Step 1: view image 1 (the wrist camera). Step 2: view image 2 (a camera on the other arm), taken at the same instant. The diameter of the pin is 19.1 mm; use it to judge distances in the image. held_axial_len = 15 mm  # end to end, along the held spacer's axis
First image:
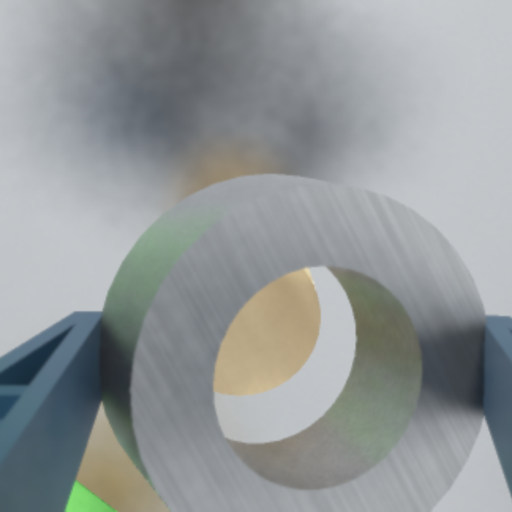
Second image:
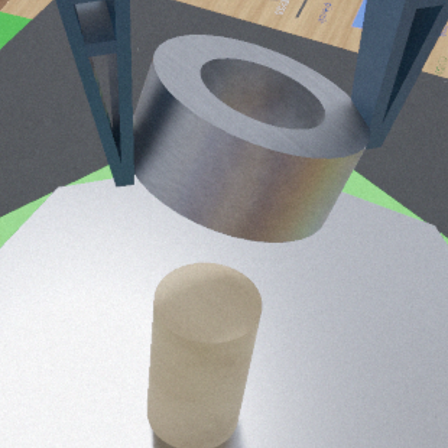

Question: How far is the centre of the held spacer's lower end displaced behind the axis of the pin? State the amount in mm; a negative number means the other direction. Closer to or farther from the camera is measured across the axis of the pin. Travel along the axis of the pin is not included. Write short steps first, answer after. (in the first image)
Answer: The first image: leading end at [265, 344], pin at [240, 318]
The second image: leading end at [226, 176], pin at [207, 301]
Let g be the gap along the axis, d the offset away from the first image's camera, and s the offset to the right in the first image
s ≈ 2.3 mm
In the first image it looks 2.7 mm out along the axis: 0.29 g + 0.96 d - 0.03 s = 2.7
In the second image it looks 19.7 mm out along the axis: 0.68 g - 0.67 d + 0.31 s = 19.7
Solving: g = 23.7 mm, d = -4.3 mm
=> -4.3

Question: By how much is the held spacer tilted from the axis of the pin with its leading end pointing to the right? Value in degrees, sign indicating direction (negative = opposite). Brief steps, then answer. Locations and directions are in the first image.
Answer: Leading end at [265, 344]
10 mm back along its center line: [301, 366]
If it were straight, that would be at [270, 379]
The difference has a component of 33.1 px to the right
At about 11.05 px/mm, that's 33.1 / 11.05 = 3.0 mm
Its tail end leans asin(3.0 / 10) = 17° that way, so its leading end points to the left
=> -17

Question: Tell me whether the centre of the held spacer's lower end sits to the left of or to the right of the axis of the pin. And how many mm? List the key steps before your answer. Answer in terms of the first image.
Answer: Leading end at [265, 344], pin at [240, 318]
Gap along the axis ≈ 23.8 mm
Pushed straight on, it lands at [256, 281]
Its miss has a component of 19.3 px to the right
Scale that way ≈ 8.43 px/mm
Offset = 19.3 / 8.43 = 2.3 mm
=> Right, 2.3 mm

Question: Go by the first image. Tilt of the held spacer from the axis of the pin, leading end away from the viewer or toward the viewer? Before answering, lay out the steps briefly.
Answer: Leading end at [265, 344]
10 mm back along its center line: [301, 366]
If it were straight, that would be at [270, 379]
The difference has a component of 7.2 px toward the viewer
At about 10.62 px/mm, that's 7.2 / 10.62 = 0.7 mm
Its tail end leans asin(0.7 / 10) = 4° that way, so its leading end points away from the viewer
=> Away
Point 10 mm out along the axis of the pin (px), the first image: [243, 345]
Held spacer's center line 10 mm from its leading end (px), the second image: [251, 120]
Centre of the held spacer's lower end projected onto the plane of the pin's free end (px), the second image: [212, 281]

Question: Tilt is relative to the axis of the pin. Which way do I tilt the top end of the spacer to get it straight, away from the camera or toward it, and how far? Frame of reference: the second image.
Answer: Toward the camera, 11 degrees
